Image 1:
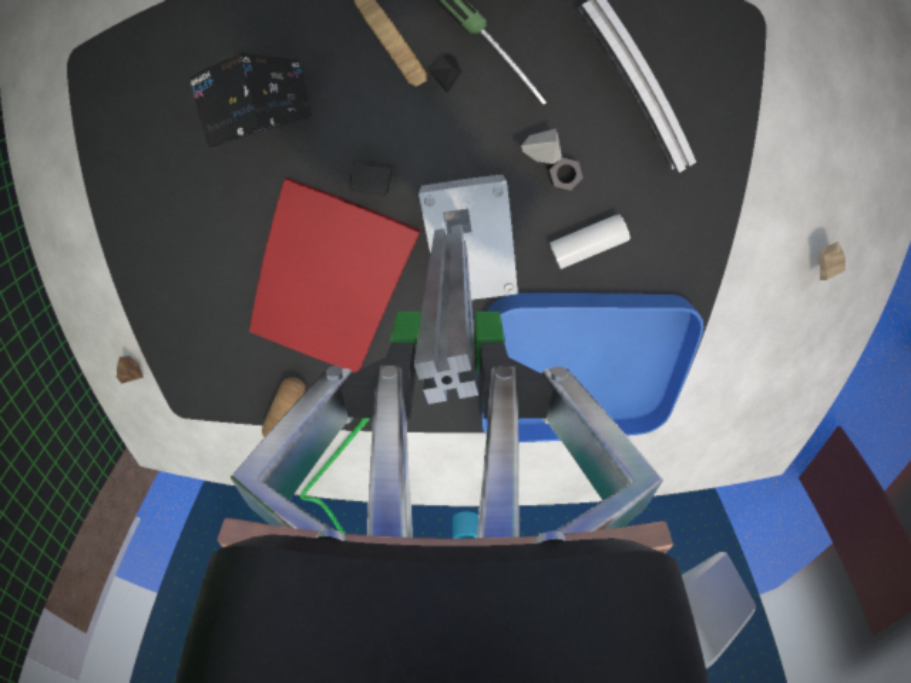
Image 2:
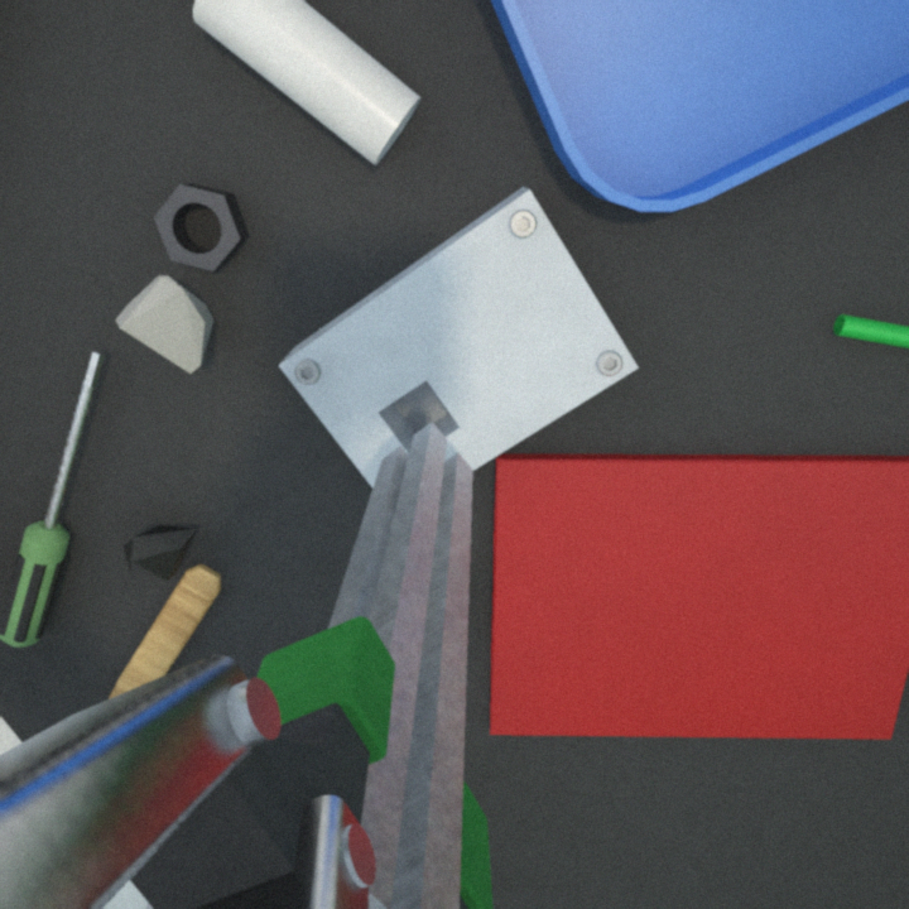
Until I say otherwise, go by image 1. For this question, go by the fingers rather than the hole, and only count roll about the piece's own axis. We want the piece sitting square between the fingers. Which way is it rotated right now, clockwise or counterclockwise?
Right now it's rotated counterclockwise, by 13°.
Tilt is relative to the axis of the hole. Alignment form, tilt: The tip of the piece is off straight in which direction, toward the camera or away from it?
The tip is off straight by 2° away from the camera.
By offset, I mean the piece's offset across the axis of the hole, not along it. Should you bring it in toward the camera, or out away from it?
In toward the camera
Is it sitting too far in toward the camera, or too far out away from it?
Too far out away from it
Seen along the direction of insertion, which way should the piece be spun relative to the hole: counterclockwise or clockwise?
It should be spun clockwise.
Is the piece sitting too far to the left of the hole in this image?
Yes
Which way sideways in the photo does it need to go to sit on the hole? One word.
right
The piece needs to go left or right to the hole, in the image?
Right
